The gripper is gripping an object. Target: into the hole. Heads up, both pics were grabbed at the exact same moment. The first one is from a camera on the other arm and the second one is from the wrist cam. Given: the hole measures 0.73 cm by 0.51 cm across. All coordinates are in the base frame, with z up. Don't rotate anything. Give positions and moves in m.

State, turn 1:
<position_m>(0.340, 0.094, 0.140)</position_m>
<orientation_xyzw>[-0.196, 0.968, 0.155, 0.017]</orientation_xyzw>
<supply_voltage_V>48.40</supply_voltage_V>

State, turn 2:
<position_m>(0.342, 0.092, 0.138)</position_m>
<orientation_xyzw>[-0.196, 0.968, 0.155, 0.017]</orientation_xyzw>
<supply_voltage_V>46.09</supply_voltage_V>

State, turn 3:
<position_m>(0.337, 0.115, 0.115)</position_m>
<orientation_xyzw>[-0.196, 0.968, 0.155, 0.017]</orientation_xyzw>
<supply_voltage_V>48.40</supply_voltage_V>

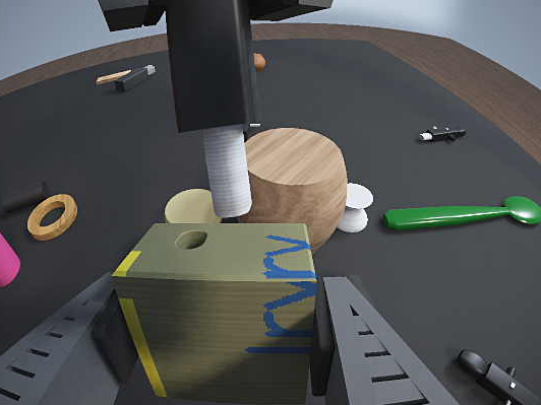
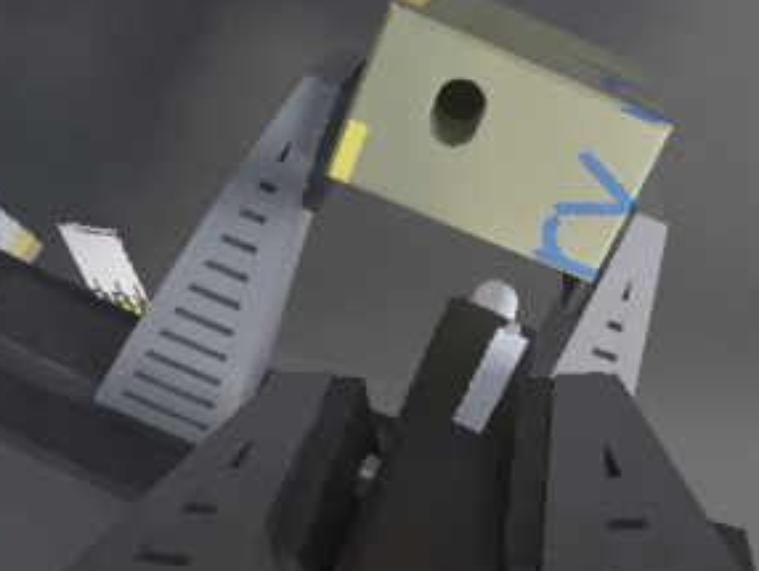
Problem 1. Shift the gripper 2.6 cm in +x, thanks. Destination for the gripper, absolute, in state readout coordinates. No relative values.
(0.363, 0.115, 0.115)
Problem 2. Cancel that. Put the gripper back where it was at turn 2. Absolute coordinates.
(0.342, 0.092, 0.138)
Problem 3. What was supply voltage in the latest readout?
48.40 V
